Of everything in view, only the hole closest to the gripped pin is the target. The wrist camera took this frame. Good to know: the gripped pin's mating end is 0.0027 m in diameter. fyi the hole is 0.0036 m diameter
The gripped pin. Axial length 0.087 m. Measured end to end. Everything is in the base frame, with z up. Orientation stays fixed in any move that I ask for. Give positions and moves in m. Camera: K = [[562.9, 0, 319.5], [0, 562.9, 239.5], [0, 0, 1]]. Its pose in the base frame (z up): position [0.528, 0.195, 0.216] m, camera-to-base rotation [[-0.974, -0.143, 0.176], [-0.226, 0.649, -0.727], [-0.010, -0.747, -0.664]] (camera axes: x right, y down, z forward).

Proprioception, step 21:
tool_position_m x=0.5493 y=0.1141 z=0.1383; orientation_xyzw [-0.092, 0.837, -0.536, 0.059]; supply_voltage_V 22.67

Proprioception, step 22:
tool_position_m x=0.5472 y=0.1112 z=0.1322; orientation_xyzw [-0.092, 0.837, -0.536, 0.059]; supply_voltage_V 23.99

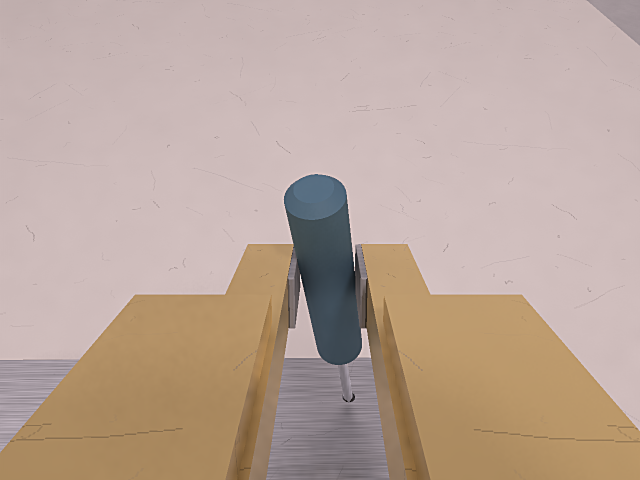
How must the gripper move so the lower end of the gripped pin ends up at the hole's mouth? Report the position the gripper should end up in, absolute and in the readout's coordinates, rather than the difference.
x=0.5477 y=0.1088 z=0.1311
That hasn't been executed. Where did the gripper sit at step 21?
x=0.5493 y=0.1141 z=0.1383
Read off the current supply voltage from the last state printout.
23.99 V
